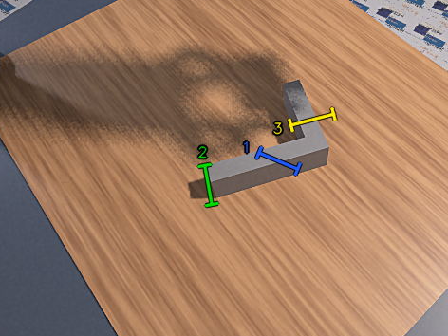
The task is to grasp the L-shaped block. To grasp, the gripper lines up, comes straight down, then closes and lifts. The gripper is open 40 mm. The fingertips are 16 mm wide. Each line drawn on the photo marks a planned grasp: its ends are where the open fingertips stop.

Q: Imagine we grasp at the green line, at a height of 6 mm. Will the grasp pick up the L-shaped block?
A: Yes
